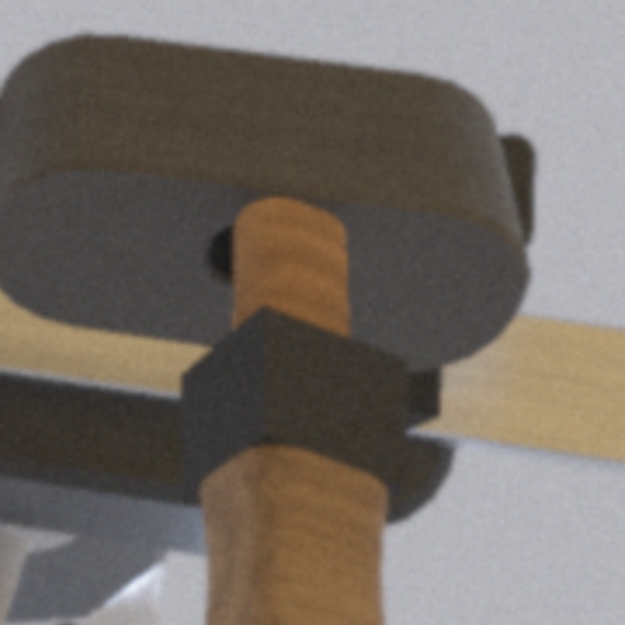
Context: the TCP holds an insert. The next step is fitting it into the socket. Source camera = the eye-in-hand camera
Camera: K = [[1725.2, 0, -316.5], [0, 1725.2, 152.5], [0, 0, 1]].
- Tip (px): (289, 226)
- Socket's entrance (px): (267, 258)
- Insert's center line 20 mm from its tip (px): (292, 460)
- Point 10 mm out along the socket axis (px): (276, 354)
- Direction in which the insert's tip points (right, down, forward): [0.21, -0.76, 0.62]
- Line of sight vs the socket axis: 45°
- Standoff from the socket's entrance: 0.0024 m
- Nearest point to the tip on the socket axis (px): (269, 280)
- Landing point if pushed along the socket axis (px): (287, 204)
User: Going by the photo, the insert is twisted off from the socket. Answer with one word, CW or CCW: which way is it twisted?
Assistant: CW
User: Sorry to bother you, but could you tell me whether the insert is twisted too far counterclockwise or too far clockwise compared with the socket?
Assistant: Clockwise
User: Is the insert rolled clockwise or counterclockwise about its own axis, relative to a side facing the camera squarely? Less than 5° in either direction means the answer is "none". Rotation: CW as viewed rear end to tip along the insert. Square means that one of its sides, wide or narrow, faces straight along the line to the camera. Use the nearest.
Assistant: Clockwise
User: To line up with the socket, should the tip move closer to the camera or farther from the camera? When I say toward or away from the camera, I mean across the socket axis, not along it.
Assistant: Farther
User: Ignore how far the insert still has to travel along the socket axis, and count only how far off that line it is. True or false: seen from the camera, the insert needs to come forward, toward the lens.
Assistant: False
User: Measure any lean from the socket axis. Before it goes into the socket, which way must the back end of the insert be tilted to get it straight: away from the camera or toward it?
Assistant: The back end must be tilted 7° toward the camera.
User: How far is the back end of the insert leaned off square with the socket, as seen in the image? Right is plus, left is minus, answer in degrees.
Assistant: -4°
